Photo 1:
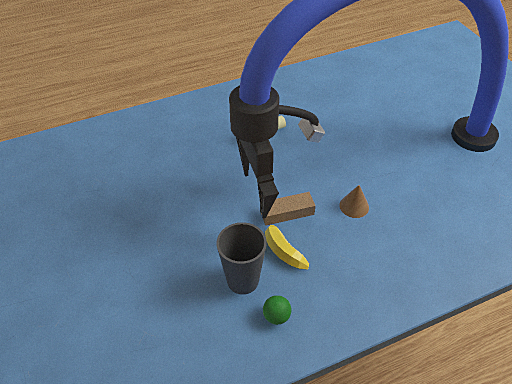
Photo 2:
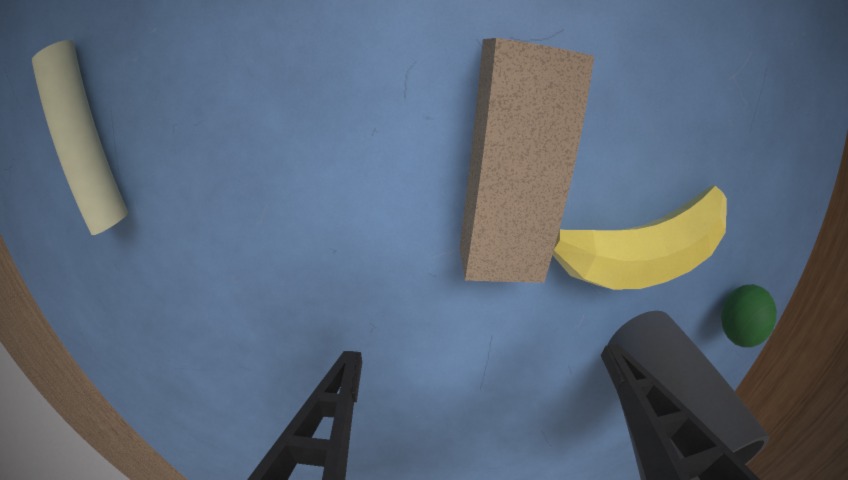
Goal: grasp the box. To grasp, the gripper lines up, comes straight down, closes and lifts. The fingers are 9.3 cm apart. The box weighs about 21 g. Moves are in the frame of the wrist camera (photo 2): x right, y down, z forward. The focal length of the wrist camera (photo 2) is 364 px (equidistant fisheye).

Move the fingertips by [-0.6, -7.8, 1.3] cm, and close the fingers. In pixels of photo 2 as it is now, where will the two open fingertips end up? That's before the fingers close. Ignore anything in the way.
[351, 149] and [578, 158]

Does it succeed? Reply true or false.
true
